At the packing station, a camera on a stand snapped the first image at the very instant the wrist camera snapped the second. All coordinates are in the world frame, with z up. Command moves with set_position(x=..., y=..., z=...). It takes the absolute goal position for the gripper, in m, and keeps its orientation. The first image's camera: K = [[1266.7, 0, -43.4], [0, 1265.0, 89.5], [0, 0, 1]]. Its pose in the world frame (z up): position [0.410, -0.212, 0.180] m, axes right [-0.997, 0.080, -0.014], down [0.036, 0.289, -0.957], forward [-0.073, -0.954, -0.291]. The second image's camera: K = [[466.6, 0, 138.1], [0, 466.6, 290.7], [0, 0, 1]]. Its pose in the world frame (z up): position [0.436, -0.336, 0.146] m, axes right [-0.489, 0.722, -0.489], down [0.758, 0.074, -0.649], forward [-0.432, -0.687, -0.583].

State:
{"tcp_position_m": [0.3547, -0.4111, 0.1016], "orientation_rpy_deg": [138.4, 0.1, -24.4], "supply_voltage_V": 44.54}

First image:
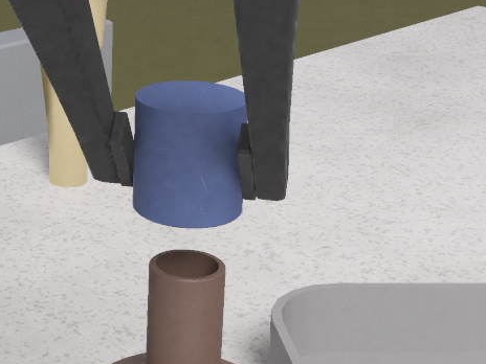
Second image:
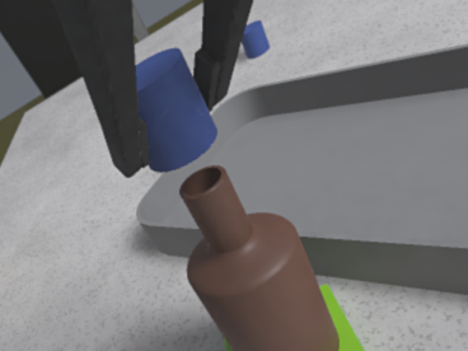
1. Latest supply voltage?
44.54 V
